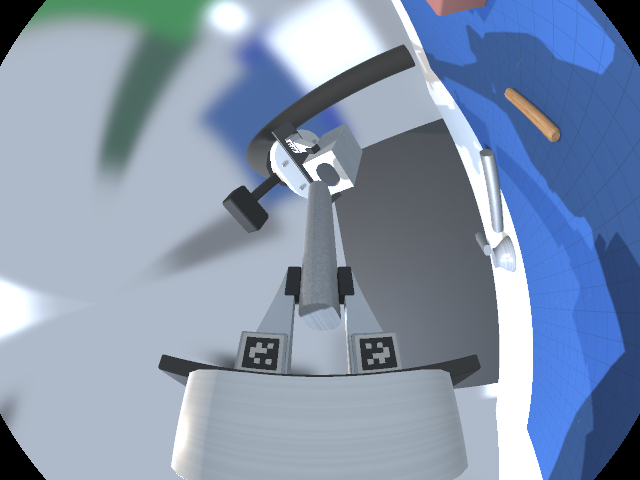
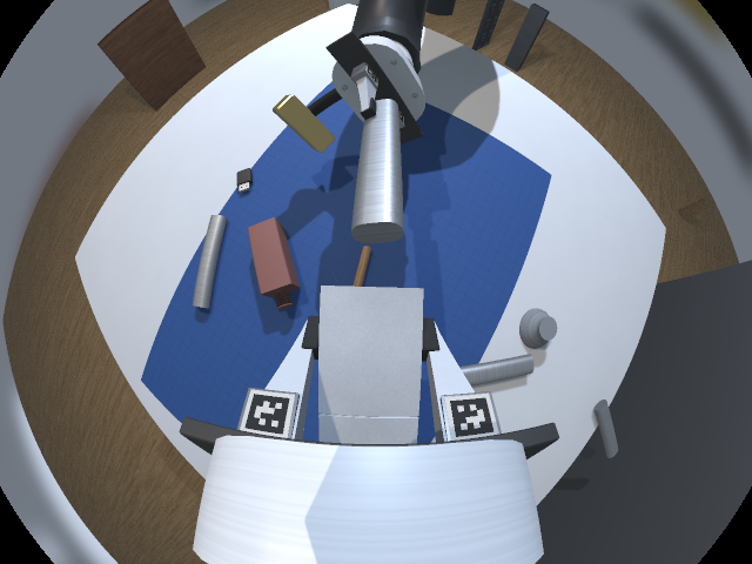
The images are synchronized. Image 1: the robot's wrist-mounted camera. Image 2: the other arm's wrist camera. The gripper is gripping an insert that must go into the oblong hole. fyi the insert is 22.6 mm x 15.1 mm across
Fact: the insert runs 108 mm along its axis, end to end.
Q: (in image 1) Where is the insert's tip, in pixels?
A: [320, 193]

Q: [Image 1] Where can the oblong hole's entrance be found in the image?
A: [328, 175]

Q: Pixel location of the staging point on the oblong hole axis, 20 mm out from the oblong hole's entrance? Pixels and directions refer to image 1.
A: [322, 188]

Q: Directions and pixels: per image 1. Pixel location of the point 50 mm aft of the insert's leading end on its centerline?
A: [320, 232]

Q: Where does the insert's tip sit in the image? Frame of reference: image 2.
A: [377, 233]

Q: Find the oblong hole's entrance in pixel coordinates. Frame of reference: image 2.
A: [372, 290]

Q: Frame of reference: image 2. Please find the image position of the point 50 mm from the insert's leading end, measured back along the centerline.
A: [380, 158]

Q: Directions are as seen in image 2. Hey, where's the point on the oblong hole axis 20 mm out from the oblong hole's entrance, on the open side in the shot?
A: [373, 243]

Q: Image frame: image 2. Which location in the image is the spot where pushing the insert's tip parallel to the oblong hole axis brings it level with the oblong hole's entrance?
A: [375, 290]

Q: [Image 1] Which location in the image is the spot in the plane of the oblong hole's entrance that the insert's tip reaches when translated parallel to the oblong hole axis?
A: [327, 177]

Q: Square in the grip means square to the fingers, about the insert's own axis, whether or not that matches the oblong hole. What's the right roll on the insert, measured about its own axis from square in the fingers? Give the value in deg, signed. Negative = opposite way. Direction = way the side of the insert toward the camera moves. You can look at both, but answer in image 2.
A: 19.1

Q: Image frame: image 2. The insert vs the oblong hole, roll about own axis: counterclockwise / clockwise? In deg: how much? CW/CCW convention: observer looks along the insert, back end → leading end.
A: Clockwise, 13.4 degrees

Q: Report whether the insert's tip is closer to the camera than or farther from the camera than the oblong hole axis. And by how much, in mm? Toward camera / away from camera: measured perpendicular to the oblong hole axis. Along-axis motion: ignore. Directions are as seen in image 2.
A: Closer, 2 mm

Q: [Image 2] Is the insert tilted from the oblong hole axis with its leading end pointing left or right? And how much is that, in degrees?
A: Left, 0.6 degrees

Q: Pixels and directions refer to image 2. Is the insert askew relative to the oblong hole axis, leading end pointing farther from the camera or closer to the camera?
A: Closer

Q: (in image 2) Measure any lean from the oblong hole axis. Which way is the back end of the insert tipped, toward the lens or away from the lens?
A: Away from the lens

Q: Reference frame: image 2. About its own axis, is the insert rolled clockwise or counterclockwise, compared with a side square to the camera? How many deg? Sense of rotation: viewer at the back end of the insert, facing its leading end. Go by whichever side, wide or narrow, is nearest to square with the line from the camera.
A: Clockwise, 13.4 degrees
